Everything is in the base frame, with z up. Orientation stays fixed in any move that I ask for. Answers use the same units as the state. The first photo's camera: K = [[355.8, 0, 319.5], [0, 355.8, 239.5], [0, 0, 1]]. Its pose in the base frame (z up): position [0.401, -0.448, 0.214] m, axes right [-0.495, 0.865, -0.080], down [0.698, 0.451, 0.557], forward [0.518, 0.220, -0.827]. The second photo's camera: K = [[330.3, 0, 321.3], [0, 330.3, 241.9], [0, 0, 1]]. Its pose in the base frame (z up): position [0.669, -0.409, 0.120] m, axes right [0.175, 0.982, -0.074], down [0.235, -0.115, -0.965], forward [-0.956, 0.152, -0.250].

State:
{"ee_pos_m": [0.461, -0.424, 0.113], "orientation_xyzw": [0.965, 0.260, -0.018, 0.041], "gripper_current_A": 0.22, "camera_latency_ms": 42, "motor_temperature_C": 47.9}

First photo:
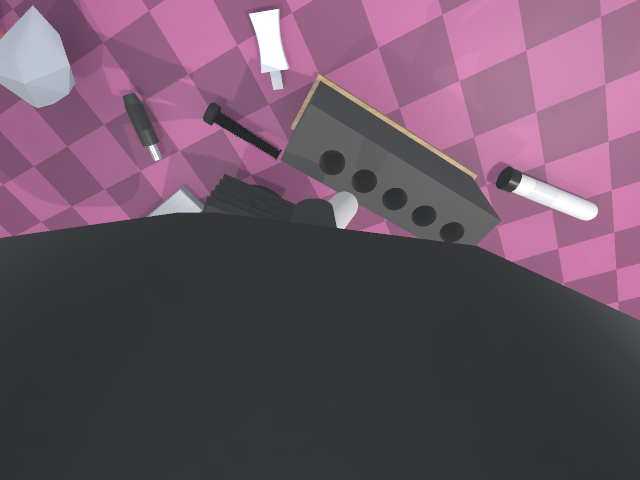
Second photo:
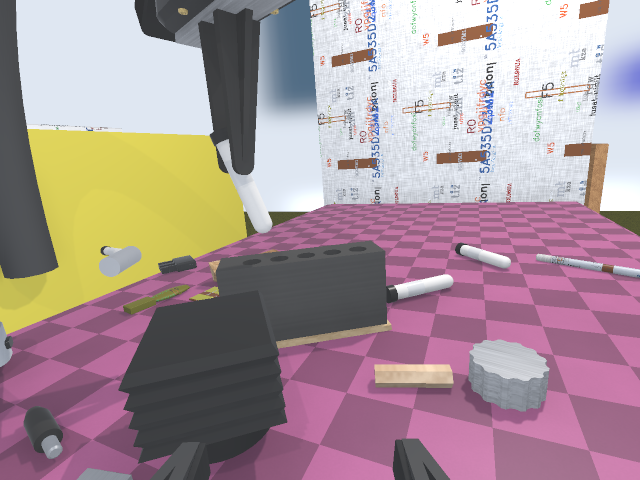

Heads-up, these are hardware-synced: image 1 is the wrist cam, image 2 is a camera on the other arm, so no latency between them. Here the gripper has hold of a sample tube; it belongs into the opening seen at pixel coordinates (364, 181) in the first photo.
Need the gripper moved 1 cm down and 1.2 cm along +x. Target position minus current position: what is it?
[0.012, 0.000, -0.010]
